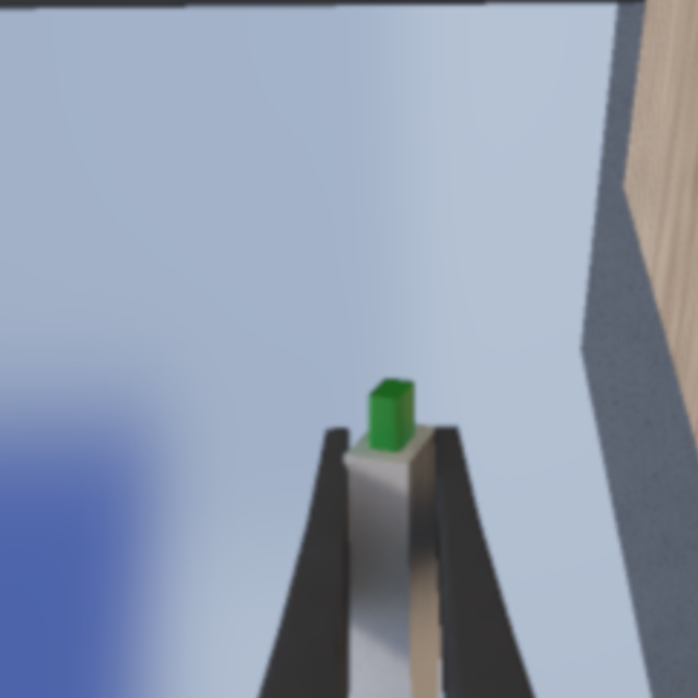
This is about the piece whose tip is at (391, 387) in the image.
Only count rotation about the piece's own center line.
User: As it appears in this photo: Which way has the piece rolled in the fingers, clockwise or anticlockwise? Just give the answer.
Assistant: Clockwise

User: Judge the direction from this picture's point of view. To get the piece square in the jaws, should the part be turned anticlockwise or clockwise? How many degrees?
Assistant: Anticlockwise, 21°
